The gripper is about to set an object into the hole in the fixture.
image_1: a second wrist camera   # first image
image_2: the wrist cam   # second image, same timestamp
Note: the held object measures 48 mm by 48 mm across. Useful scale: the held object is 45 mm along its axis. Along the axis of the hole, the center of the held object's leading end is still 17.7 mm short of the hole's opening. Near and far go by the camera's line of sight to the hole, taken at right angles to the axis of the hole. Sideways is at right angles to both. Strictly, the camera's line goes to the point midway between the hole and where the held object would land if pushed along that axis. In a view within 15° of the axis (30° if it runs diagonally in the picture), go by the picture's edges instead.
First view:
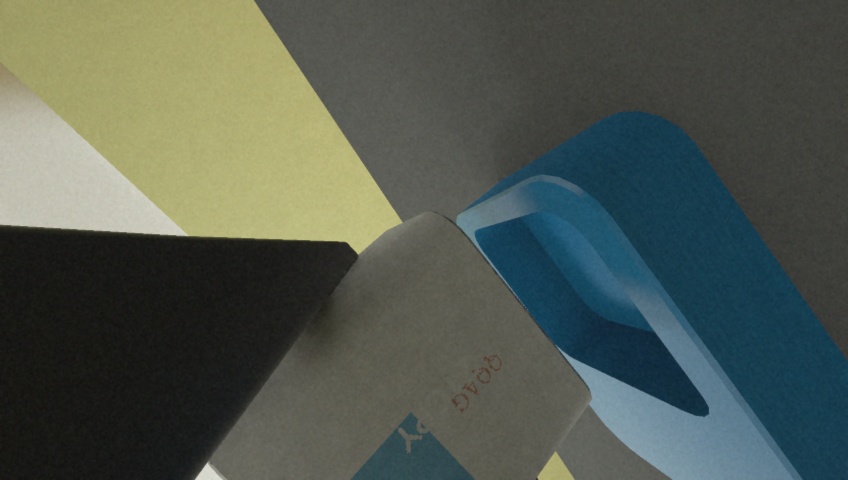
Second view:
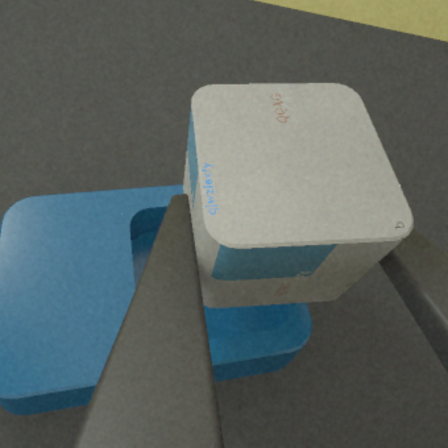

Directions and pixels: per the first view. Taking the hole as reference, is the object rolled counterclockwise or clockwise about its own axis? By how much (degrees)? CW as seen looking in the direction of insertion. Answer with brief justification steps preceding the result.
Across its leading end, its midline runs from [405, 223] to [524, 366]
Matched to the hole, that would run from [403, 224] to [530, 368]
So it's rolled about 5° clockwise
So: clockwise, 5 deg
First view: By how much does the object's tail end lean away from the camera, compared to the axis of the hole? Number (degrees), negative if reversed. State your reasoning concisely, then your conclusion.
If it were straight, the object would be seen about 80° from end-on
It's seen about 75° from end-on
Its tail end leans 80 - 75 = 5° towards the camera, so its leading end points away from the camera
So: -5
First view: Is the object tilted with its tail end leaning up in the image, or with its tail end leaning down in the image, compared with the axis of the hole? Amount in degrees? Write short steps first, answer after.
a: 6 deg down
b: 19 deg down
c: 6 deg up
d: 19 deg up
Leading end at [468, 298]
30 mm back along its center line: [374, 396]
If it were straight, that would be at [367, 384]
The difference has a component of 14.7 px down in the image
At about 4.75 px/mm, that's 14.7 / 4.75 = 3.1 mm
Its tail end leans asin(3.1 / 30) = 6° that way, so its leading end points up in the image
So: a
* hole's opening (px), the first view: [560, 302]
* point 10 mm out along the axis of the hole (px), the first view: [531, 329]
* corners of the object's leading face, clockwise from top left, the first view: [385, 232], [444, 206], [604, 405], [480, 343]
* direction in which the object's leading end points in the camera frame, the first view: [0.71, -0.65, 0.28]
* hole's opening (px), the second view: [205, 262]
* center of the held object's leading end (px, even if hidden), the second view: [258, 230]
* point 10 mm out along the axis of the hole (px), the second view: [209, 248]
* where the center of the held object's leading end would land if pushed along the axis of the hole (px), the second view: [247, 256]
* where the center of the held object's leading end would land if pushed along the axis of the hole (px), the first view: [521, 252]
